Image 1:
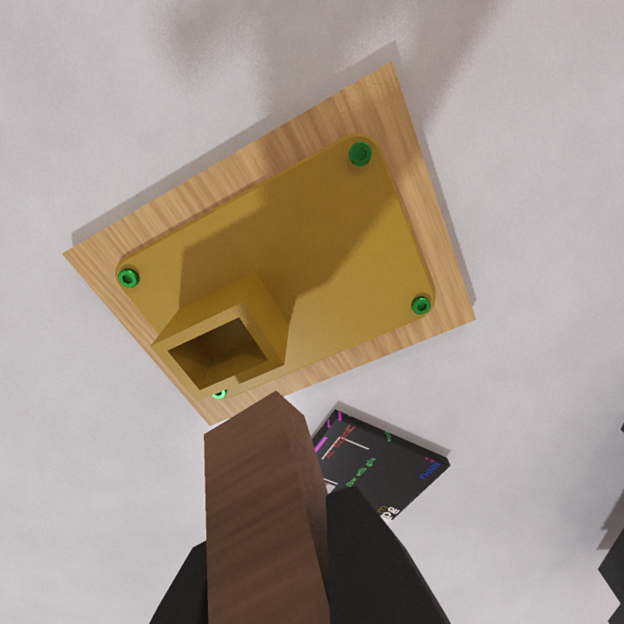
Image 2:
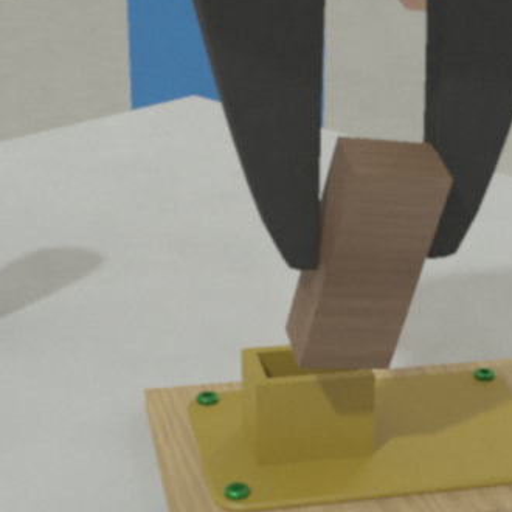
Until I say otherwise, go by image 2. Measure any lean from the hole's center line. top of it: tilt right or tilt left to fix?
left
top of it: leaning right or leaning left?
right
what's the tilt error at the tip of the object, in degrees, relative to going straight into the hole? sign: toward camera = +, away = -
-13°
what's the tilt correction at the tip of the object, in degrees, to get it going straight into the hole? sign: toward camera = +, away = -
+13°
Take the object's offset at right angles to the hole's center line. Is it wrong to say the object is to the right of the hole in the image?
No
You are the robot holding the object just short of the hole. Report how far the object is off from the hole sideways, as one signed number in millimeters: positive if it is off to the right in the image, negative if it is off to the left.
+6.9 mm
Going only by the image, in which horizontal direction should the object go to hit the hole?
Leftward
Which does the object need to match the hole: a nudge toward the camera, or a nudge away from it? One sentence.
It needs a nudge away from the camera.
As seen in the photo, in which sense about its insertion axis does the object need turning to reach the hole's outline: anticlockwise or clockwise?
clockwise
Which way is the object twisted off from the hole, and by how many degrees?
Counterclockwise, 4°
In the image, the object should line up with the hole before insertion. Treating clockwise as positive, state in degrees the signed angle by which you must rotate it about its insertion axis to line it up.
+4°
